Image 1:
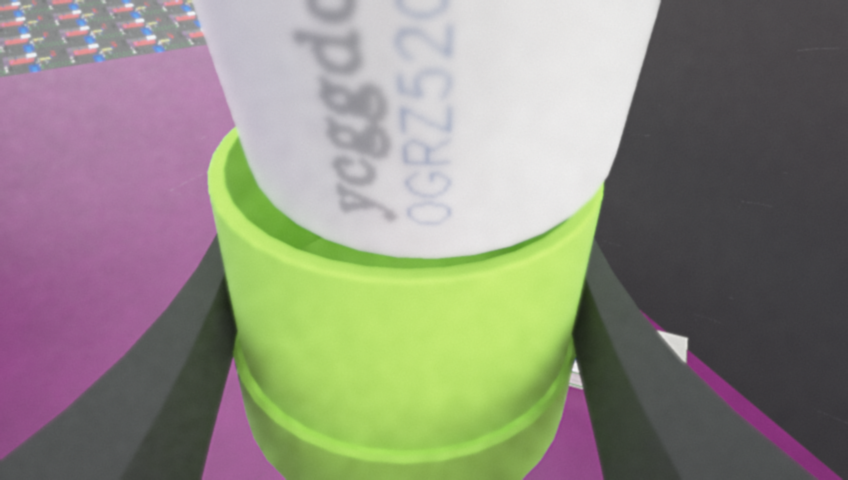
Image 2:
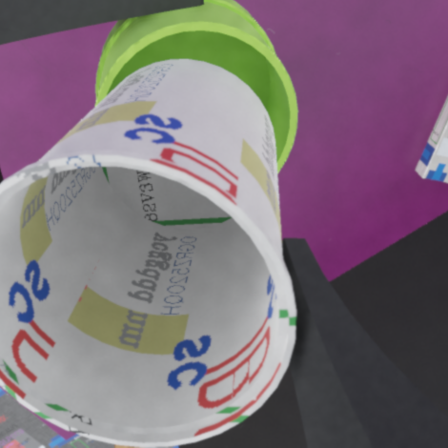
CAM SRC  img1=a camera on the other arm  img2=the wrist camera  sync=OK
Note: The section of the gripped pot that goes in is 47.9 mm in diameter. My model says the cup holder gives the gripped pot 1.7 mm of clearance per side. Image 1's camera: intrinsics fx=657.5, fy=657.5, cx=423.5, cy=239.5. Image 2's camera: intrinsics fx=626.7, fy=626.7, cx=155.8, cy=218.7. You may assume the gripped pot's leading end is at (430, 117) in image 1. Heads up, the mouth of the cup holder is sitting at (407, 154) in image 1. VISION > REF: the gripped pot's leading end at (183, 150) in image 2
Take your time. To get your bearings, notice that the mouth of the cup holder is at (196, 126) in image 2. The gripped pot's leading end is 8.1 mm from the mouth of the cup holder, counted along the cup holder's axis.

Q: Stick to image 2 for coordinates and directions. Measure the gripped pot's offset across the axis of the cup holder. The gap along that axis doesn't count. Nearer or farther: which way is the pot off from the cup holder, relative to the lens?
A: Farther
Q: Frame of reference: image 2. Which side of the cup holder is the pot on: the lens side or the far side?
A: the far side
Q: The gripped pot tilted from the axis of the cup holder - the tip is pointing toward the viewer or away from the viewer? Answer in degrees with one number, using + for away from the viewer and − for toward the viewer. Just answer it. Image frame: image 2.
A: 4
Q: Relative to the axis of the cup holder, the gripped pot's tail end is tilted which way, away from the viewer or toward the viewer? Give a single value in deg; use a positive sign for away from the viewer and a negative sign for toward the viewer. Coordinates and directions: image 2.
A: -4
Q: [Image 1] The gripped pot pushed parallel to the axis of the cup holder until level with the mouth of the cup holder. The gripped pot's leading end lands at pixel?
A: (428, 170)
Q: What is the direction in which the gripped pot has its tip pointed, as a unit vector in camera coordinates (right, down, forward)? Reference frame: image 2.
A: [0.18, -0.45, 0.88]
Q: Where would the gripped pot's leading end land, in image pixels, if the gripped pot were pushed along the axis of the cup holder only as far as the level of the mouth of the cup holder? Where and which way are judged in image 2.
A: (181, 139)
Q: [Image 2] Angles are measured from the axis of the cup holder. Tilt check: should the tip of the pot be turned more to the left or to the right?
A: left
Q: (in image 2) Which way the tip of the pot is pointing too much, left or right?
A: It points too much to the right.
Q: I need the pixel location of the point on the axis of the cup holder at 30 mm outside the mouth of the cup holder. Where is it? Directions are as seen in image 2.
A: (206, 172)
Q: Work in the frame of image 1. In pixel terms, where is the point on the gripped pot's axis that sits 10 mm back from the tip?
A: (428, 50)
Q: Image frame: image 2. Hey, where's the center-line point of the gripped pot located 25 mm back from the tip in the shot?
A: (168, 188)
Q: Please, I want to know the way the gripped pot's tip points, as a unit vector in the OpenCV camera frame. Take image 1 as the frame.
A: [0.03, 0.66, 0.75]
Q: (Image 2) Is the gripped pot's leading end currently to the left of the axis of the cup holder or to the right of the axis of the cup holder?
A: Left
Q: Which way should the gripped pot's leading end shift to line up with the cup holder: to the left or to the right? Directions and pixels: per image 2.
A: Right
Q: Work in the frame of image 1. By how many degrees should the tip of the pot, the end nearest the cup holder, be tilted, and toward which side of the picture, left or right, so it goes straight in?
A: 3° to the left
